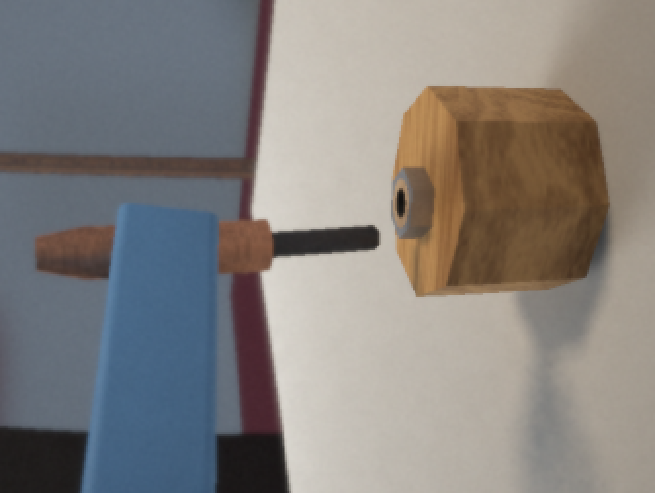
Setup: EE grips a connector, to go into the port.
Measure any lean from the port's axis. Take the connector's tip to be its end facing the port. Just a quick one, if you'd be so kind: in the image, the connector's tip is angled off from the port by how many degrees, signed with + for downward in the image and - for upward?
-3°
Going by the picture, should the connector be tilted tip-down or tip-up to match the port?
tip-down
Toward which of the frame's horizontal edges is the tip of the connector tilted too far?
Toward the top edge
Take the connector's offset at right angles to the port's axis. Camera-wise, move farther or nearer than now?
Nearer
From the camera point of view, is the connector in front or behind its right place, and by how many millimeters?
Behind, 3.1 mm
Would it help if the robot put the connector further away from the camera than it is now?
No
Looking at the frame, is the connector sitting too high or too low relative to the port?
Too low
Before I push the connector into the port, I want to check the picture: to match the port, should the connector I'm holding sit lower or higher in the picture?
higher
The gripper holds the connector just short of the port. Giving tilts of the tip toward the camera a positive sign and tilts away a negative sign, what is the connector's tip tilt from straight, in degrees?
-5°
